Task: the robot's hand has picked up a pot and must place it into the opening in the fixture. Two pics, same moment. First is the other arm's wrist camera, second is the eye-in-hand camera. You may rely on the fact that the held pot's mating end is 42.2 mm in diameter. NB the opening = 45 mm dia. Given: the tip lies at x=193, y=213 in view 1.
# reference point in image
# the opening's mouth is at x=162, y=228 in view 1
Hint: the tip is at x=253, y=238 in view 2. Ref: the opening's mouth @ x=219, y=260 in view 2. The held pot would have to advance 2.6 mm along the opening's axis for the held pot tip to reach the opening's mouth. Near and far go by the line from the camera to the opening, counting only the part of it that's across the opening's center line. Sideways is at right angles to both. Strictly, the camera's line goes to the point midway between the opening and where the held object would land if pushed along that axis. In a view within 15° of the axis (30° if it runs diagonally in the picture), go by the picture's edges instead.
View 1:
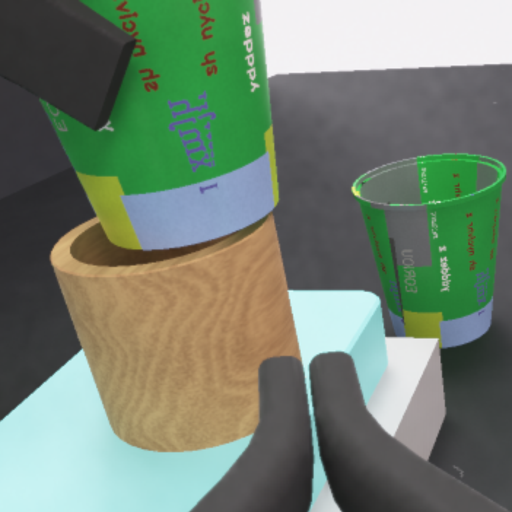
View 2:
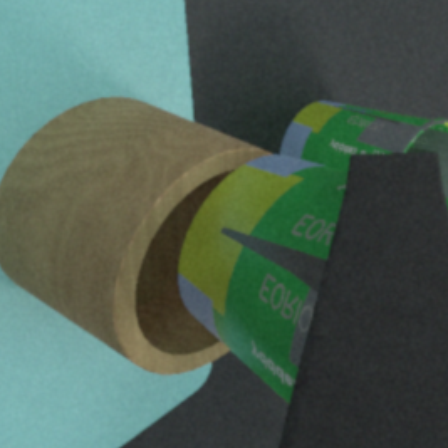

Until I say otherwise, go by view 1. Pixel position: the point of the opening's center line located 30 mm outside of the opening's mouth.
x=127, y=102
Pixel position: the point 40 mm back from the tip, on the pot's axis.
x=144, y=38
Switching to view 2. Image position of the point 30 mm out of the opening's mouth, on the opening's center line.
x=313, y=309
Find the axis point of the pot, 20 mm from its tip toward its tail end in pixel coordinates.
x=313, y=270
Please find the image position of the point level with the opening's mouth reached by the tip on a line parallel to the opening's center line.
x=245, y=235
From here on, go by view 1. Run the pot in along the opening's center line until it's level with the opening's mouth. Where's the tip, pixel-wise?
x=196, y=223
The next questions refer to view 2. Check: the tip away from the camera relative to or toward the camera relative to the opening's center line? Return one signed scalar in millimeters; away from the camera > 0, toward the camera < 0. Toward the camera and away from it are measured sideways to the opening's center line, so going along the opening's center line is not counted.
3.7
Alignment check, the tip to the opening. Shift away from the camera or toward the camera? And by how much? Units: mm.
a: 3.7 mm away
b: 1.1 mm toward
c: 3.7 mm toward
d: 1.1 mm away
c
